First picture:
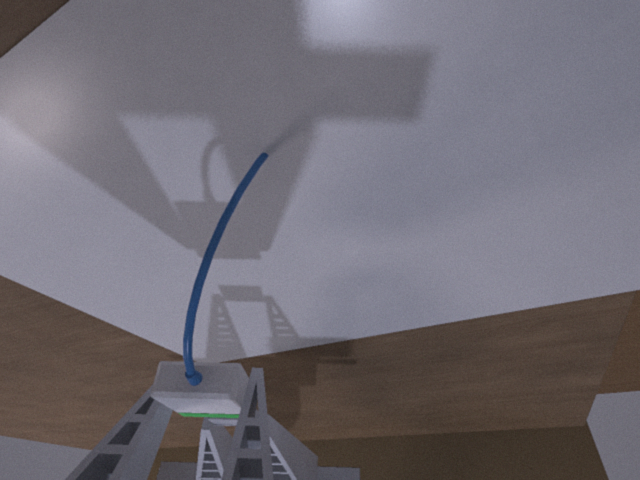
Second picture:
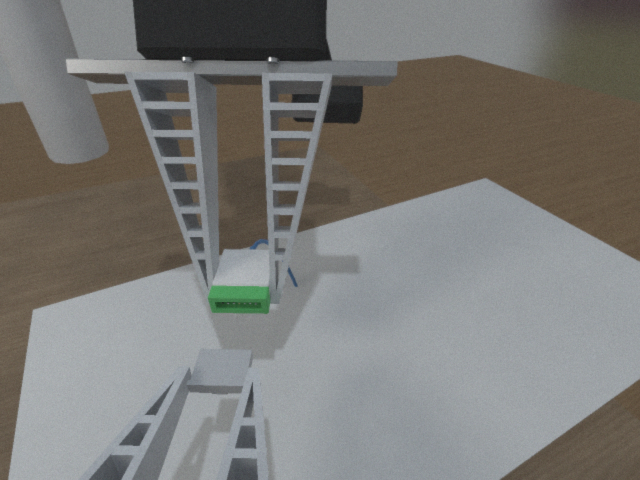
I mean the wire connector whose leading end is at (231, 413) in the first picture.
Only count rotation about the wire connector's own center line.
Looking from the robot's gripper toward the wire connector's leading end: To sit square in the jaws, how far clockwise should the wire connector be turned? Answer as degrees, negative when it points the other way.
0
